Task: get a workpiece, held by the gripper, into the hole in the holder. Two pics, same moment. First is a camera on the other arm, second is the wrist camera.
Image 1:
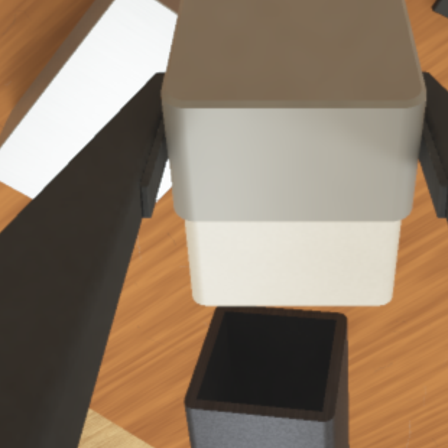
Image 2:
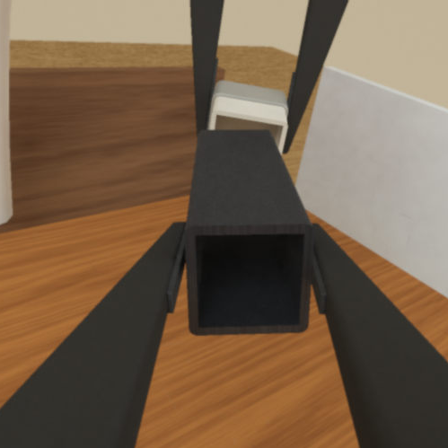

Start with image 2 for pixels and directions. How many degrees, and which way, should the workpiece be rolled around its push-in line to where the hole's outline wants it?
9.1° clockwise.
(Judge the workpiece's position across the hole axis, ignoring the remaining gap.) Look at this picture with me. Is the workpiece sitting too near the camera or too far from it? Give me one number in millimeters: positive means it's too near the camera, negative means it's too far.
+6.5 mm
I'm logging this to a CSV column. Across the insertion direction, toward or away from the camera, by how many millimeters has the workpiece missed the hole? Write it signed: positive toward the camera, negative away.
6.5
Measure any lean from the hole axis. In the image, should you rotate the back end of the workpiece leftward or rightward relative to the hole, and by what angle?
Leftward, 3.5°
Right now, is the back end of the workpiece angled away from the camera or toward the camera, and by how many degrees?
Toward the camera, 8.1 degrees
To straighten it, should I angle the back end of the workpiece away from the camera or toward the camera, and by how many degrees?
Away from the camera, 8.1 degrees
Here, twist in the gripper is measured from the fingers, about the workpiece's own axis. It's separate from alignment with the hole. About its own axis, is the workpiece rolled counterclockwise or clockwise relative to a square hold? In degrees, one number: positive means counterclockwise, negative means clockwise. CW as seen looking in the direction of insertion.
0.2
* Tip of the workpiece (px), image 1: [270, 357]
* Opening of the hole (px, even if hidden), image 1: [291, 232]
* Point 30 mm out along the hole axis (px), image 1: [291, 331]
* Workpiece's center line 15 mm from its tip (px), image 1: [273, 408]
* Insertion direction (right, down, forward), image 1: [0.00, -0.80, -0.60]
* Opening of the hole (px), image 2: [244, 151]
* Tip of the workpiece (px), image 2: [235, 165]
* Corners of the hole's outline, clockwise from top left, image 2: [216, 114], [283, 125], [270, 185], [207, 175]
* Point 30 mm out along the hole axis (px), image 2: [243, 179]
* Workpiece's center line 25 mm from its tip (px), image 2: [237, 184]
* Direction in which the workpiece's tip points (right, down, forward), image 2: [-0.06, -0.40, 0.92]
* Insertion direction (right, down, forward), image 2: [0.01, -0.52, 0.85]
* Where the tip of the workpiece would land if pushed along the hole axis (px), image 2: [237, 137]
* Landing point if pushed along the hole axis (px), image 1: [268, 255]
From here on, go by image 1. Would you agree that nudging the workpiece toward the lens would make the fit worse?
Yes
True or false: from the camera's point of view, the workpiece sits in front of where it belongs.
True
